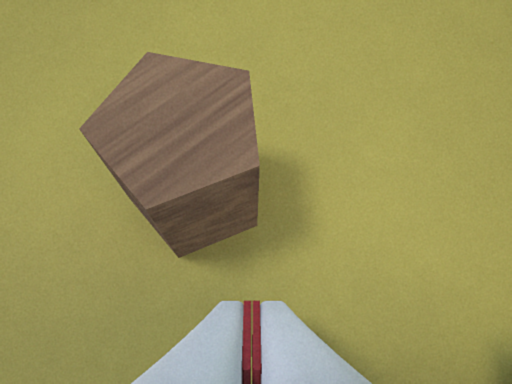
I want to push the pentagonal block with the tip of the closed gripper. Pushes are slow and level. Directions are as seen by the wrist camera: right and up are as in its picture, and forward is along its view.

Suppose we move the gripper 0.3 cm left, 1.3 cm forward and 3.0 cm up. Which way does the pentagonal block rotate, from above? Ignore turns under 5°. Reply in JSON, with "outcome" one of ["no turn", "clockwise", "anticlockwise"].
{"outcome": "anticlockwise"}
